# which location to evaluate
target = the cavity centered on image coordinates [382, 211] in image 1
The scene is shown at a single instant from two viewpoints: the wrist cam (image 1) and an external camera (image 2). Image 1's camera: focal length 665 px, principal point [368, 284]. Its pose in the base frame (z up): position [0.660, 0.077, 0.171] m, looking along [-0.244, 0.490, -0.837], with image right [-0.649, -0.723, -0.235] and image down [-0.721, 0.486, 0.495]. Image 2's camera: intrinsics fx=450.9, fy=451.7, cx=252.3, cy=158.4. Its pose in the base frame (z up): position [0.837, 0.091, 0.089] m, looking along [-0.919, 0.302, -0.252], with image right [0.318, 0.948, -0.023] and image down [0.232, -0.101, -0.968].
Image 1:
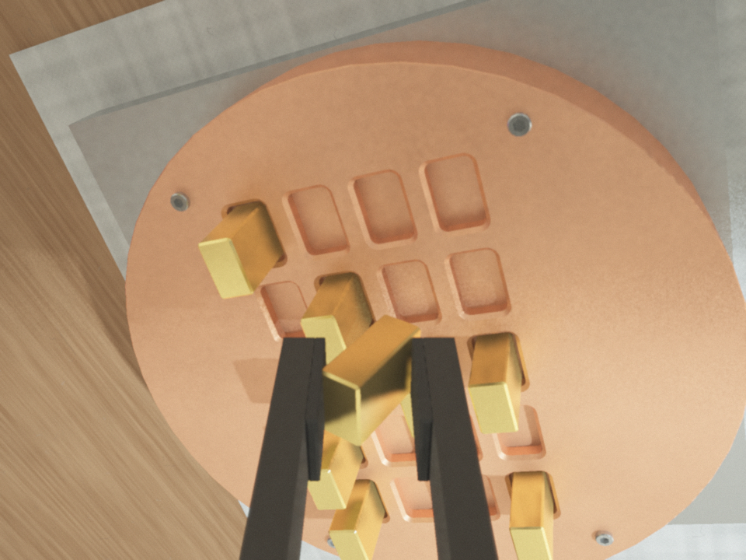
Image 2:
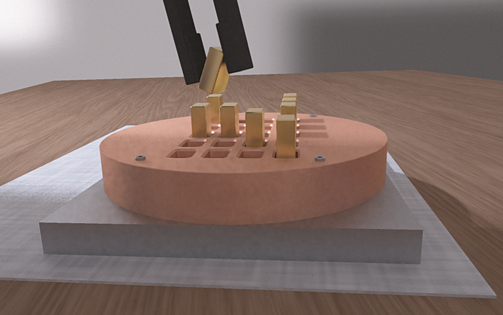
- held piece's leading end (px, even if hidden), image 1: [402, 348]
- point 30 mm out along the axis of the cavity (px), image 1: [348, 275]
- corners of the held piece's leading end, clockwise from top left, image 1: [386, 314], [419, 327], [418, 381], [386, 367]
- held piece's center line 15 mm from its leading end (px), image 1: [359, 390]
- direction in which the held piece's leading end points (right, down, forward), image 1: [0.56, -0.45, 0.70]
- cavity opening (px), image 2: [216, 153]
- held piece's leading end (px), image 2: [211, 90]
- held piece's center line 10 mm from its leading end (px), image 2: [217, 71]
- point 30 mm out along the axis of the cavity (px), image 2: [213, 89]
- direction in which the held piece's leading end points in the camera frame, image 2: [-0.31, 0.88, 0.35]
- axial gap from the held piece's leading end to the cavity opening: 27.7 mm
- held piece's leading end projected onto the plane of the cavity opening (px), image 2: [213, 144]
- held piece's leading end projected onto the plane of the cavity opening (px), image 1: [425, 280]

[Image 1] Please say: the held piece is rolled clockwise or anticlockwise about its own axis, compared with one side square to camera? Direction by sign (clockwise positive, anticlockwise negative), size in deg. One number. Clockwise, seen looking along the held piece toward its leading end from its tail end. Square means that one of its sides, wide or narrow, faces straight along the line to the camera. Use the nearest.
-33.9

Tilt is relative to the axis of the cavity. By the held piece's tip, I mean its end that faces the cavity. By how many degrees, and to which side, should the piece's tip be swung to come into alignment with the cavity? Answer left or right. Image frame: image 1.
18.8 degrees, left

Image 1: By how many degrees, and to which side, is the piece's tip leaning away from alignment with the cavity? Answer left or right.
18.8 degrees, right

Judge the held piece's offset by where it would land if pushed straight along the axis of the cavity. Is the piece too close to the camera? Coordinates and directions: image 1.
No.

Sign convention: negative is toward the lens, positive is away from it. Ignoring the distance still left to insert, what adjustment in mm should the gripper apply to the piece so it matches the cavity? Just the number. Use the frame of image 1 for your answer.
-12.3

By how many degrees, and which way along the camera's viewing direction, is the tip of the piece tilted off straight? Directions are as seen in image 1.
8.6° toward the camera

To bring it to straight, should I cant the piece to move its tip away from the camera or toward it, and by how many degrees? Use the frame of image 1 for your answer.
Tip away from the camera, 8.6°

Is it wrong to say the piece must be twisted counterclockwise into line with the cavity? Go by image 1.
No
